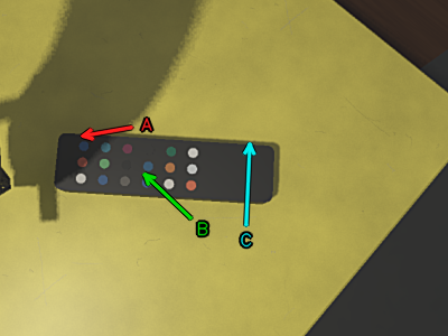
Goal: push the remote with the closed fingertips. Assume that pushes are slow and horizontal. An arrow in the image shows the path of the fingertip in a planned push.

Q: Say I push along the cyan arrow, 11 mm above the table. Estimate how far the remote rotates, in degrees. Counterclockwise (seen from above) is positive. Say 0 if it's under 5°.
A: 27
